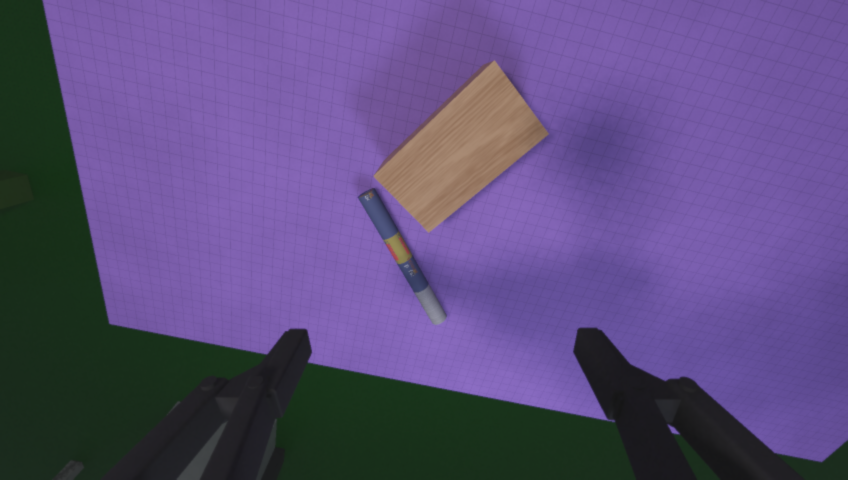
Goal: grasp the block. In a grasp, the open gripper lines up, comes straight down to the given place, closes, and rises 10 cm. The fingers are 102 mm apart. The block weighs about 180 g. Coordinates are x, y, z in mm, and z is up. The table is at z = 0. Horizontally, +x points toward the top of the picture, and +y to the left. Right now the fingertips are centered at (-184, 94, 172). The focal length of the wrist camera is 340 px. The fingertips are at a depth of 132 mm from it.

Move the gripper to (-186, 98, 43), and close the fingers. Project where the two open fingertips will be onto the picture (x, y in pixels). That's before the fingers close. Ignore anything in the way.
(364, 222) and (503, 220)

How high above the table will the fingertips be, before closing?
43 mm

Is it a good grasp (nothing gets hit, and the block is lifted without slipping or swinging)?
No.
